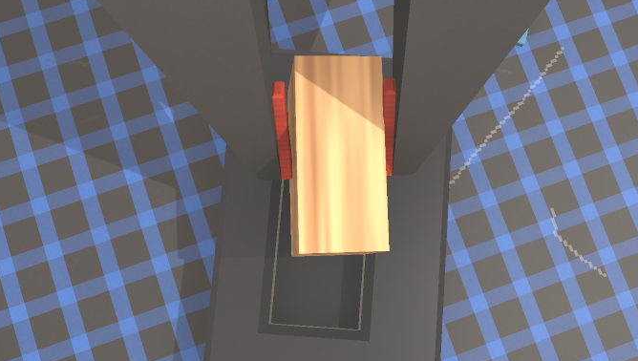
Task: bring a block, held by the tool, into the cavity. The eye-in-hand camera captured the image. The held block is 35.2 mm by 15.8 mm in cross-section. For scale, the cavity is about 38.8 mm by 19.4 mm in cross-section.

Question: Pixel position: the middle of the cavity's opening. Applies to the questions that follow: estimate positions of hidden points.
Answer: x=321, y=235
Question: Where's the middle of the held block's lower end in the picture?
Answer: x=326, y=172
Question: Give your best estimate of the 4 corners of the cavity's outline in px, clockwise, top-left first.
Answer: x=284, y=143, x=373, y=150, x=360, y=330, x=268, y=324
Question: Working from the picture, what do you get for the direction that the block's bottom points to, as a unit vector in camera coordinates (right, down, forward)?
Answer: [-0.13, 0.12, 0.98]
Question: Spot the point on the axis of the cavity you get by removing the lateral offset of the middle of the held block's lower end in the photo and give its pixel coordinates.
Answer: x=322, y=234
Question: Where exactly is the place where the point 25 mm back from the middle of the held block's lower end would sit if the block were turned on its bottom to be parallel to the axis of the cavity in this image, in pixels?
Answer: x=328, y=147
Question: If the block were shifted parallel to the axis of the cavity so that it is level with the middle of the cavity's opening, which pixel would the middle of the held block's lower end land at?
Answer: x=326, y=174
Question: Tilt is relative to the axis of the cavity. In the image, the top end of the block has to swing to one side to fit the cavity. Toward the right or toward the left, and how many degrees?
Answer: Toward the left, 5°
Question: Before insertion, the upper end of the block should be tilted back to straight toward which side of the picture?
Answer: Left
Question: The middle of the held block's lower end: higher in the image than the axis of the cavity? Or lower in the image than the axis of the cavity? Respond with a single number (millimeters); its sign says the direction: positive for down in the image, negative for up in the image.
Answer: -13
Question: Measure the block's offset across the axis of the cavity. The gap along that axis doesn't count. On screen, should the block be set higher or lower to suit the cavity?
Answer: lower
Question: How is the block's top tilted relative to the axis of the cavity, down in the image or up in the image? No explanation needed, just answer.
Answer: Down
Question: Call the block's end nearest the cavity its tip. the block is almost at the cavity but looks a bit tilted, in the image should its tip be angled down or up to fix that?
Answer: its tip should be angled down.
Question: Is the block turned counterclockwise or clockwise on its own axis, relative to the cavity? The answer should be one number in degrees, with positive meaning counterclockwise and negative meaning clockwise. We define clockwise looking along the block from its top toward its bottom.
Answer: 6
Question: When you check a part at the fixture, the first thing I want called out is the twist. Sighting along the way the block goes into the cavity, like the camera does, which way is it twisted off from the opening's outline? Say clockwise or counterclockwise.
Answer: counterclockwise
